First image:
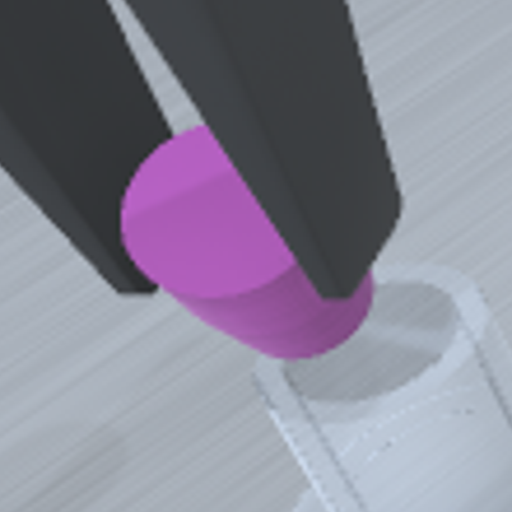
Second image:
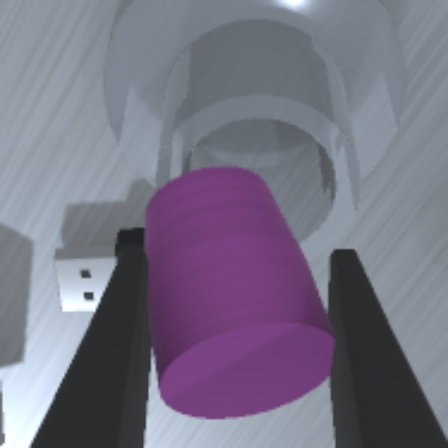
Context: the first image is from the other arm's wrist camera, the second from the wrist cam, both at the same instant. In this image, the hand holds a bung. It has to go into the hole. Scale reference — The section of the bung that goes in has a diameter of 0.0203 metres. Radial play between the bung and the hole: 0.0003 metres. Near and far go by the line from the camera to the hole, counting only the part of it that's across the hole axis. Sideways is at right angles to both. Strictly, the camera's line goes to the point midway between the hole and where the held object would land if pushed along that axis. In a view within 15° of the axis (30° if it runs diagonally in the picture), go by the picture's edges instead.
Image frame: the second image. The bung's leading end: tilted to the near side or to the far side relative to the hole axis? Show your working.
If it were straight, the bung would be seen about 31° from end-on
It's seen about 54° from end-on
Its rear end leans 54 - 31 = 23° to the far side, so its leading end points to the near side
Answer: Near side
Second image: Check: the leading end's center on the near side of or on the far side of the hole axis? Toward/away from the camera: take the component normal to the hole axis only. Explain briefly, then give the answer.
The second image: leading end at (208, 207), hole at (258, 188)
The first image: leading end at (302, 295), hole at (371, 340)
Let g be the gap along the axis, d the offset away from the second image's camera, and s the offset to the right in the second image
s ≈ -6.5 mm
In the second image it looks 2.2 mm out along the axis: 0.5 g + 0.87 d + 0.04 s = 2.2
In the first image it looks 8.2 mm out along the axis: 0.8 g - 0.44 d - 0.41 s = 8.2
Solving: g = 6.4 mm, d = -0.9 mm
Answer: Near side
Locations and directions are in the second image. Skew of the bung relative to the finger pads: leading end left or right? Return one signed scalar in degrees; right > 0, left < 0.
-12
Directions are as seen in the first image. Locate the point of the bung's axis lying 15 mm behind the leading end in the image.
(256, 242)
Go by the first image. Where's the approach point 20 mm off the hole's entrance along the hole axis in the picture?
(302, 215)
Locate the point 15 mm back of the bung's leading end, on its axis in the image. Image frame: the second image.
(232, 304)
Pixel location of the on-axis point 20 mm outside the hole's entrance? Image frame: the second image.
(260, 272)
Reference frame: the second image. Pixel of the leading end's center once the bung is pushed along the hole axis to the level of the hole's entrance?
(208, 182)
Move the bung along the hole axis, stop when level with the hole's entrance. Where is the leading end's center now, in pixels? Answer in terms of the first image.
(324, 334)
